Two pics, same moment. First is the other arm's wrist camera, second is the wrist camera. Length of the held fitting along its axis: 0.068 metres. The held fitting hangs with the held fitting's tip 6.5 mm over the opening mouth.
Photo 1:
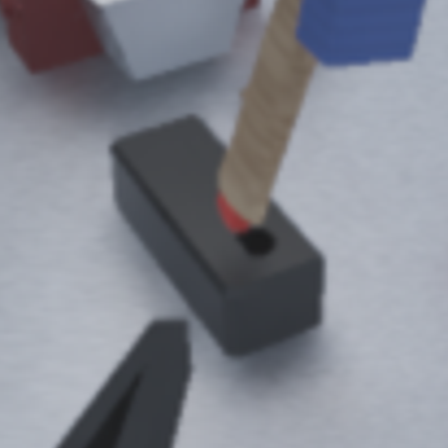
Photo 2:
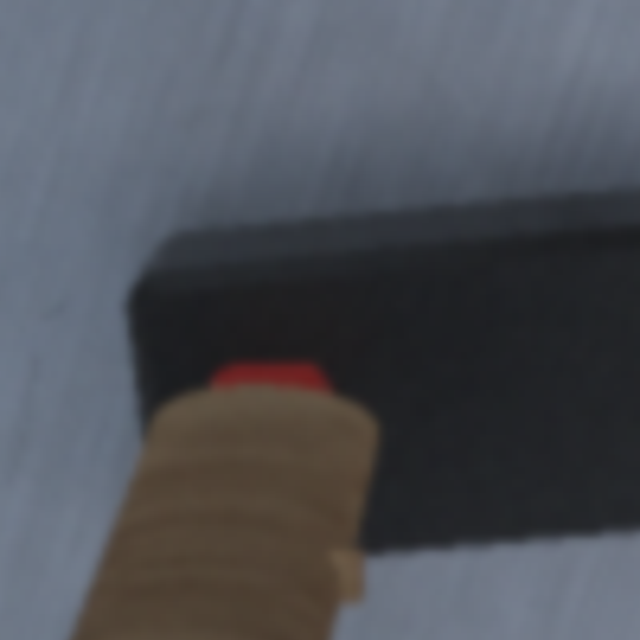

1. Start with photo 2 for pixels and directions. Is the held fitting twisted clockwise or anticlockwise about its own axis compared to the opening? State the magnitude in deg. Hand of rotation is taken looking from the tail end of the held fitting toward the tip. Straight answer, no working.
Clockwise, 4°
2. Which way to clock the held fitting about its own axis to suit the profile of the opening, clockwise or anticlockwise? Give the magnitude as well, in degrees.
Anticlockwise, 4°
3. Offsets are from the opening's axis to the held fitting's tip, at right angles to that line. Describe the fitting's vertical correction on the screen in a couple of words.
Move it down
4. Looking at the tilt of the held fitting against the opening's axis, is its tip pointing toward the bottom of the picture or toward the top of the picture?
Up
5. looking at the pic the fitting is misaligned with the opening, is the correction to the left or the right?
to the right
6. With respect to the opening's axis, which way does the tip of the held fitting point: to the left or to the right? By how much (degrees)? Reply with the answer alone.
Right, 5°
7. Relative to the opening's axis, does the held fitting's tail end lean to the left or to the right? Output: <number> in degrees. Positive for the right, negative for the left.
-5
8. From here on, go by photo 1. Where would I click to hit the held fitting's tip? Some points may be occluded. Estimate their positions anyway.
(233, 220)
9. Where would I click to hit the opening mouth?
(254, 242)
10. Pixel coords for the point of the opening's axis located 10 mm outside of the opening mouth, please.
(253, 195)
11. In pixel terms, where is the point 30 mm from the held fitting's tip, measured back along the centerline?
(283, 68)
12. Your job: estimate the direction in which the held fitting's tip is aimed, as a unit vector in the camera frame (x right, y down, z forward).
[-0.33, 0.82, 0.47]
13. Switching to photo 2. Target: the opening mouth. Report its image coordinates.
(293, 424)
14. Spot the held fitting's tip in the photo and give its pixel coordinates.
(277, 388)
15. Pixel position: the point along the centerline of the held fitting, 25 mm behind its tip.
(206, 621)
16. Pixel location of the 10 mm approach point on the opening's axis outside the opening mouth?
(284, 466)
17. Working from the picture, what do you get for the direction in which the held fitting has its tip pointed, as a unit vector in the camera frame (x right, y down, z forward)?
[0.17, -0.51, 0.84]
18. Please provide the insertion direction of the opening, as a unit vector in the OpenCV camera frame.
[0.09, -0.28, 0.96]
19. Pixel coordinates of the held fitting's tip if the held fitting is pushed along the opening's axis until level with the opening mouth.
(283, 363)
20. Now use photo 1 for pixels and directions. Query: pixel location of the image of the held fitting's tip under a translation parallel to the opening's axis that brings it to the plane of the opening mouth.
(234, 250)
